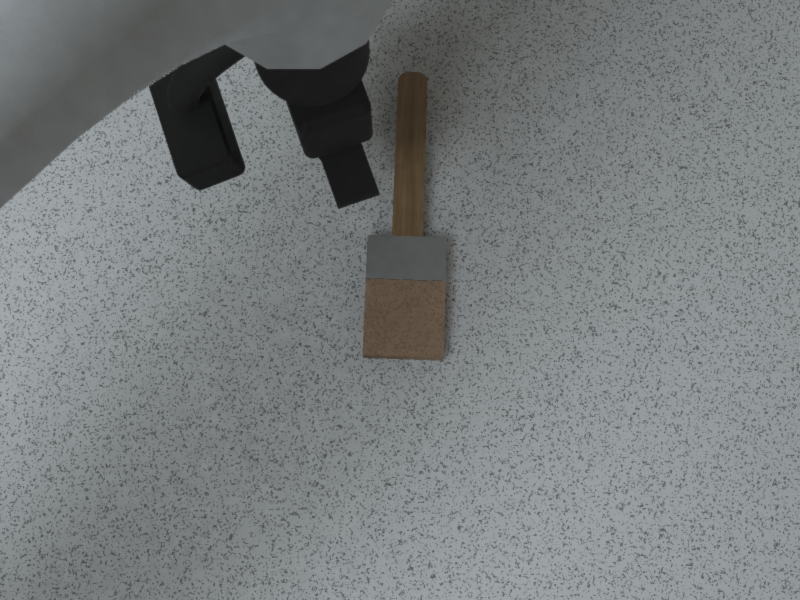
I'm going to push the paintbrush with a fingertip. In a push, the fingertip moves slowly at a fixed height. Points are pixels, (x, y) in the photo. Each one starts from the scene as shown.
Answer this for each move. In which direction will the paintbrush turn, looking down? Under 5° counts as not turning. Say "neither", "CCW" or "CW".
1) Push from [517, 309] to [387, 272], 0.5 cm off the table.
CW
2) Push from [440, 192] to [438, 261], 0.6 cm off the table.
CW
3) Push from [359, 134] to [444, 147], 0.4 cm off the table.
CW
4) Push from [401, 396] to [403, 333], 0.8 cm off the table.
neither
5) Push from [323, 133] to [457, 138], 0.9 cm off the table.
CW
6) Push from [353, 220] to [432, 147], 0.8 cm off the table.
CW
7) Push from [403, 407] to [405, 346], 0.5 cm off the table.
neither
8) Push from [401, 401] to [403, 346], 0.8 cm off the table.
neither
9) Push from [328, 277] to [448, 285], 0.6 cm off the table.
CCW
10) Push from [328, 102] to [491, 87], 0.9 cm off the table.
CW
